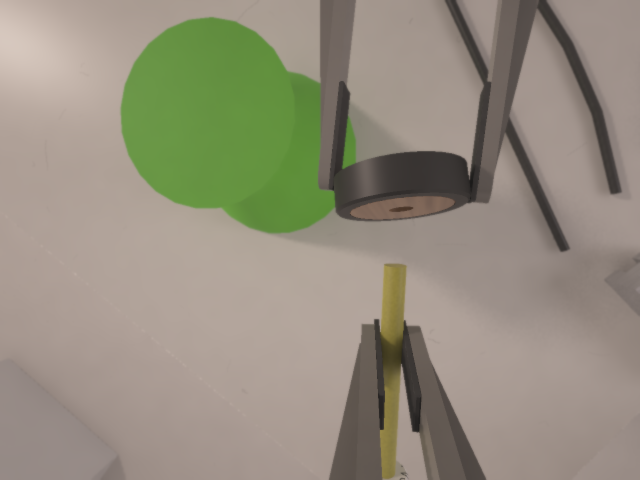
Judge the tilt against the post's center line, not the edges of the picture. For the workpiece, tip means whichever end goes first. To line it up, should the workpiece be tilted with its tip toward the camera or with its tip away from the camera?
Tilt it 12.9° with its tip away from the camera.
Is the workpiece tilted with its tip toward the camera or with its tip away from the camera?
It's tilted 12.9° with its tip toward the camera.
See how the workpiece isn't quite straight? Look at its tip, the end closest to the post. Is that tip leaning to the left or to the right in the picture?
Right
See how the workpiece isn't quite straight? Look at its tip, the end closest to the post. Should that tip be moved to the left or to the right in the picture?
Left
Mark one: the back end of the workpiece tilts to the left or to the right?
left
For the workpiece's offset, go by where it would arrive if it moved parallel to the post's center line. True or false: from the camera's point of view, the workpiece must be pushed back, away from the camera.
False
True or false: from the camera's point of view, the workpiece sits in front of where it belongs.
False
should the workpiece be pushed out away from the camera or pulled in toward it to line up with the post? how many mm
pulled in toward the camera, 11.1 mm
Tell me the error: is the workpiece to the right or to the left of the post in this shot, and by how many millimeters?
To the right, 0.8 millimeters
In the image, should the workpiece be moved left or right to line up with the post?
Left
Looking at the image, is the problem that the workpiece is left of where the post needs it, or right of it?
It's right of it.
